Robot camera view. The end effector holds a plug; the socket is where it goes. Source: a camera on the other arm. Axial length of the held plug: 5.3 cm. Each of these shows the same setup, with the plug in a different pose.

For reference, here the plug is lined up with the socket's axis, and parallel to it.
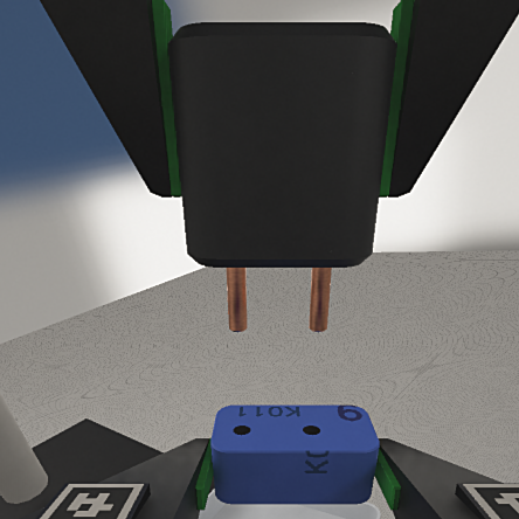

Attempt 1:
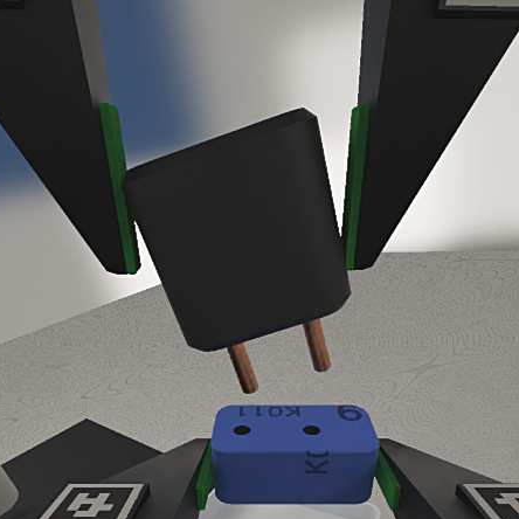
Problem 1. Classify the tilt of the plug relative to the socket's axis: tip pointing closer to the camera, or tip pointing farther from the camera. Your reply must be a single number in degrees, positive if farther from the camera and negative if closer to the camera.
1
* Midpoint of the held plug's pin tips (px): (286, 379)
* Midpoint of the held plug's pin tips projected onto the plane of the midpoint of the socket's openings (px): (285, 430)

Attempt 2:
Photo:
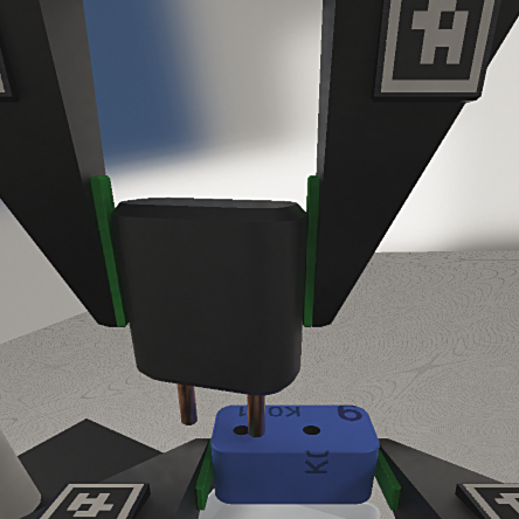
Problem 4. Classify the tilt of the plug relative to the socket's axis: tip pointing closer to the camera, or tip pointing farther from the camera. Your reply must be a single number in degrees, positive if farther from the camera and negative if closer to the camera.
0
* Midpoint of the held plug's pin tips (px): (222, 428)
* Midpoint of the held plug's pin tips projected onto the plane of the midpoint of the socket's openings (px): (222, 436)

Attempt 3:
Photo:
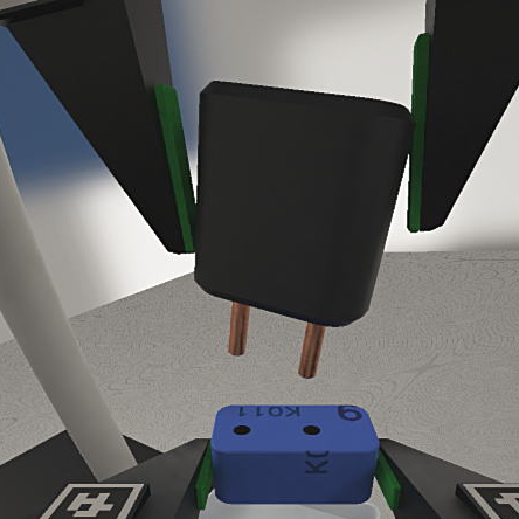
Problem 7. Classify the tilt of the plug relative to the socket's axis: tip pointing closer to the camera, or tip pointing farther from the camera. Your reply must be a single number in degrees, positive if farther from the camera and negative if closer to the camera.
2
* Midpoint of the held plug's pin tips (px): (270, 364)
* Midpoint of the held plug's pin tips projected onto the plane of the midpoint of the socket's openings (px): (270, 432)

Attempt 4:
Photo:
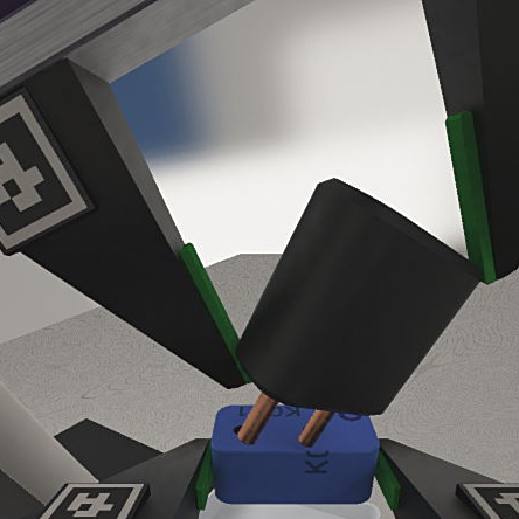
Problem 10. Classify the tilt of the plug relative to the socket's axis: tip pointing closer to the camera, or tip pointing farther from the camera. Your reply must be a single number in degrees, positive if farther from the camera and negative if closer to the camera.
-2
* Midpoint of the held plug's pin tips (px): (276, 441)
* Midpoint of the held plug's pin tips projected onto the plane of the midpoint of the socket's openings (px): (276, 459)

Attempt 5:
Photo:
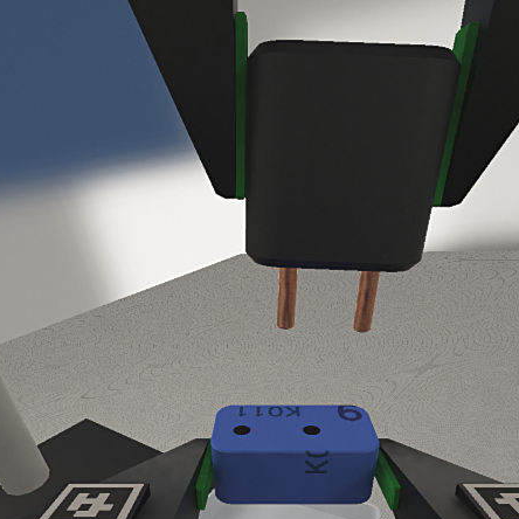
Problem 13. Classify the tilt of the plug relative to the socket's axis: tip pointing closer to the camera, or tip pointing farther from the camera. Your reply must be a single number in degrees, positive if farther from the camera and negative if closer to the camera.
0
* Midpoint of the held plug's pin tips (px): (323, 328)
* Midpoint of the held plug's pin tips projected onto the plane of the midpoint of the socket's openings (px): (316, 420)

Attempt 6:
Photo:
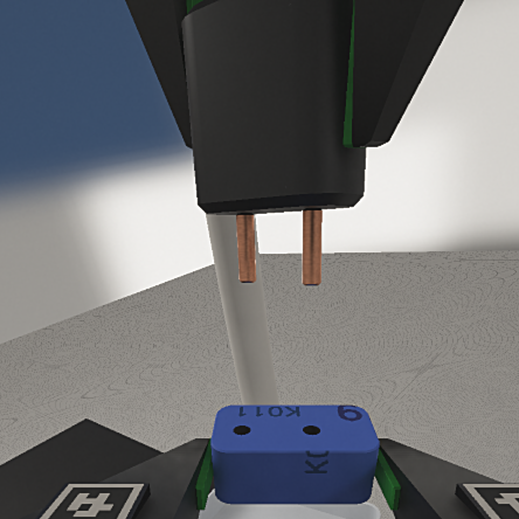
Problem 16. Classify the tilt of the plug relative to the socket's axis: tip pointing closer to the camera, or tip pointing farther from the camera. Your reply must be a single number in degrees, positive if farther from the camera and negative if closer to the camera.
-8
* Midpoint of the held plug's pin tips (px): (278, 283)
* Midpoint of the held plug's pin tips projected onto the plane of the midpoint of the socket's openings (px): (276, 414)

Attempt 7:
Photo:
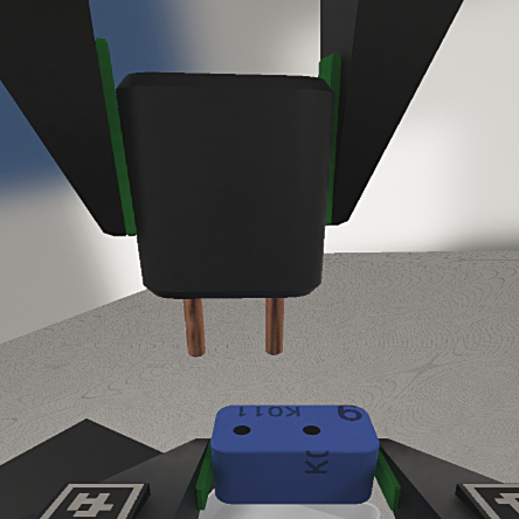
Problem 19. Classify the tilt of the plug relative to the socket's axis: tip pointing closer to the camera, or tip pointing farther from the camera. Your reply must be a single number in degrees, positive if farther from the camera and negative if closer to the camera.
0
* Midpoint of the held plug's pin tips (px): (235, 353)
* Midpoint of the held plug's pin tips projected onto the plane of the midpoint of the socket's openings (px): (238, 428)
